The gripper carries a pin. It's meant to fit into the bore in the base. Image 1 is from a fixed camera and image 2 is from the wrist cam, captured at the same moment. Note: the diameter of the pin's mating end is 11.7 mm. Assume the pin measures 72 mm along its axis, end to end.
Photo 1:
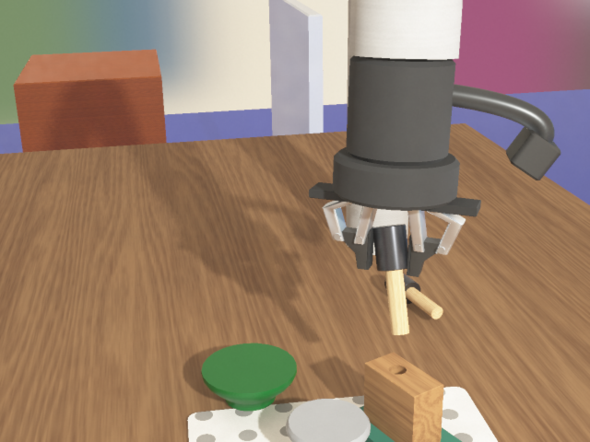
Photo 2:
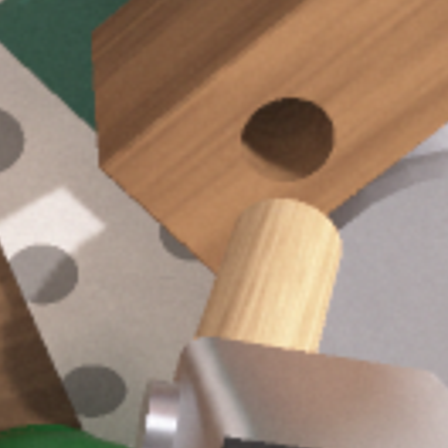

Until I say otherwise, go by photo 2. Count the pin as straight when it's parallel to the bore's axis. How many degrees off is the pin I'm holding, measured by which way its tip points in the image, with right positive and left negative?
21.0°
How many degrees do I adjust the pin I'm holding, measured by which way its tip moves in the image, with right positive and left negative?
-21.0°
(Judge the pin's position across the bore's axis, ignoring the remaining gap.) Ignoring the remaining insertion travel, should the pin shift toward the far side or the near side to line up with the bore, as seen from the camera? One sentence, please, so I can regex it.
It should shift toward the far side.
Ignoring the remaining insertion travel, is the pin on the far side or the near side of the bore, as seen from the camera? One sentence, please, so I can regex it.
It is on the near side.
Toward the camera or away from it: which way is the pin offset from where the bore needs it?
Toward
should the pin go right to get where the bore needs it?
yes
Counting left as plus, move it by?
-4 mm
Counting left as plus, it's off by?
4 mm
